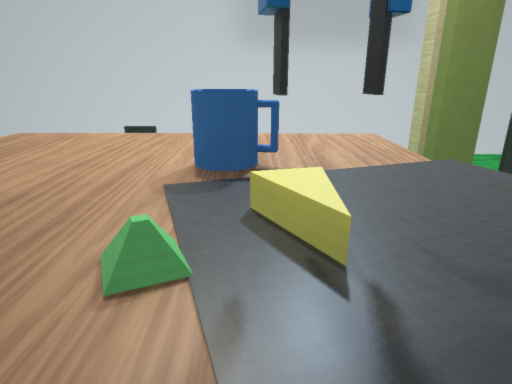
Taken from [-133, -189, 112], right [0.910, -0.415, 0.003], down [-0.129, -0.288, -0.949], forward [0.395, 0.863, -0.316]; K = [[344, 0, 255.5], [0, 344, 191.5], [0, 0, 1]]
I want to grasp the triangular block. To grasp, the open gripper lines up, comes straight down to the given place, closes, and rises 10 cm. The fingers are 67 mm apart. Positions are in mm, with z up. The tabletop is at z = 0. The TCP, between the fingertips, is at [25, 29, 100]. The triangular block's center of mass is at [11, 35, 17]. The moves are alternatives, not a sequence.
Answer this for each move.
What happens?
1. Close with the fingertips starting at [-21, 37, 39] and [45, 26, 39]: The fingers miss it, and close on air.
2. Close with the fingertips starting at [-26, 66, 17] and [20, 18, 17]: A finger hits the triangular block on the way in.
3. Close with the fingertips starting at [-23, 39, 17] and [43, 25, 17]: It's held firmly, and lifts cleanly.
